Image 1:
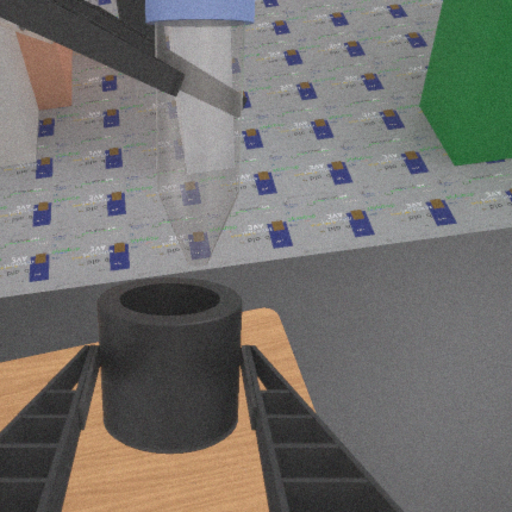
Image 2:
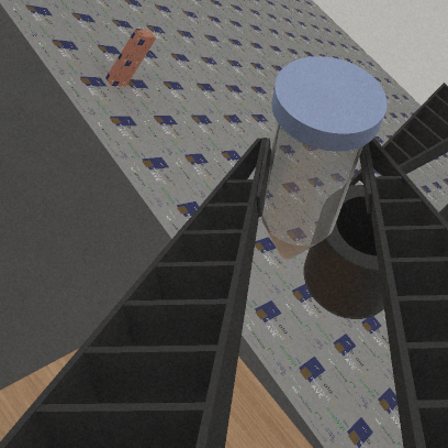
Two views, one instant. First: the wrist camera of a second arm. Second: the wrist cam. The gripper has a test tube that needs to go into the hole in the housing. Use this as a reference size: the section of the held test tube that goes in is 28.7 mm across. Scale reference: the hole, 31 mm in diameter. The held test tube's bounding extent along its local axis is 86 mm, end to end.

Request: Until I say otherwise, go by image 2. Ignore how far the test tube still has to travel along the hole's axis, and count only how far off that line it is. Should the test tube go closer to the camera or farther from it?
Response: Farther
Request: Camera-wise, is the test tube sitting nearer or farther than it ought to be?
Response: nearer
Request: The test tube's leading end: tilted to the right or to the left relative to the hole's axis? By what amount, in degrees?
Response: 0 deg
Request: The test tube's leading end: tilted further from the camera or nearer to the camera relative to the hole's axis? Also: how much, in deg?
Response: 0 deg
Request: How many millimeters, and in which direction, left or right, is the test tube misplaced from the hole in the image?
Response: 28.9 mm, left
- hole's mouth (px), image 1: [169, 298]
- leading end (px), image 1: [197, 263]
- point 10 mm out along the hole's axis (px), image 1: [169, 266]
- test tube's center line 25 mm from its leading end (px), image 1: [198, 193]
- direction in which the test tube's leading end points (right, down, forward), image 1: [0.00, 0.92, 0.38]
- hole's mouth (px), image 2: [371, 224]
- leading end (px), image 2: [287, 251]
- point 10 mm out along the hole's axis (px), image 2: [377, 210]
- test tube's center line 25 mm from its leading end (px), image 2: [297, 214]
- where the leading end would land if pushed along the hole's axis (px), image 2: [287, 251]
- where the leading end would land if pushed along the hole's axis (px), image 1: [197, 263]
